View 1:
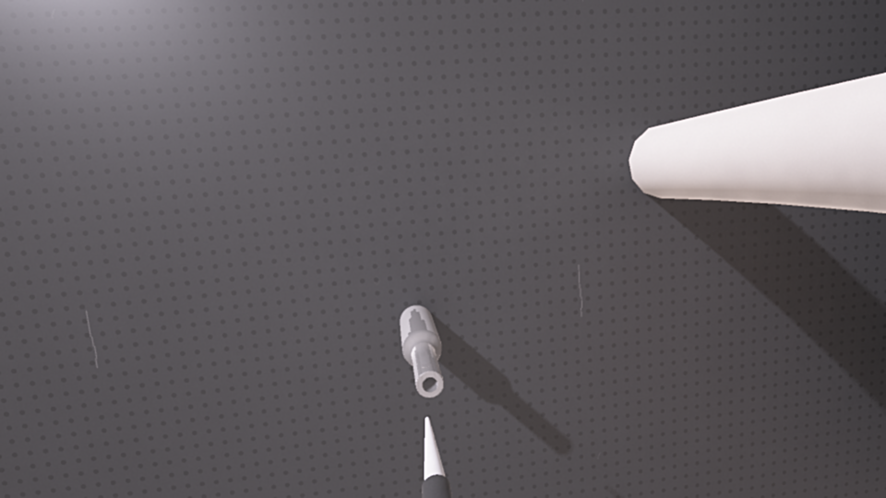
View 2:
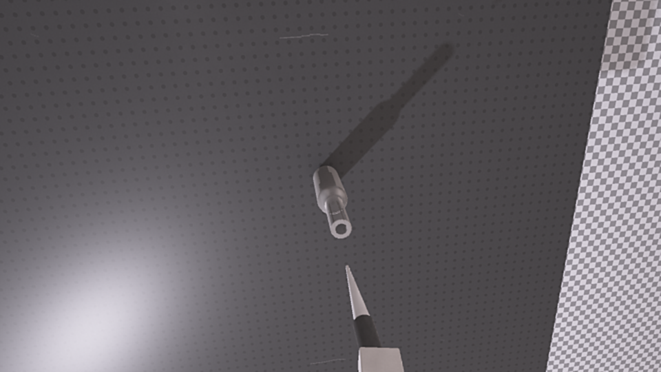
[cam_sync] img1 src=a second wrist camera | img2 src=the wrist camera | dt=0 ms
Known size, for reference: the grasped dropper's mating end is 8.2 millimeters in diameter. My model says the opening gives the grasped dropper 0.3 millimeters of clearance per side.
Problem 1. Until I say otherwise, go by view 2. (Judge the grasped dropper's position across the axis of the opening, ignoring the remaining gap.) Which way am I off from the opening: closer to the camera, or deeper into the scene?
Deeper into the scene.
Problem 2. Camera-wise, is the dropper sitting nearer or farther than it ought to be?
farther
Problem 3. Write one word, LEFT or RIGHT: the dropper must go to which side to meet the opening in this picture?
RIGHT
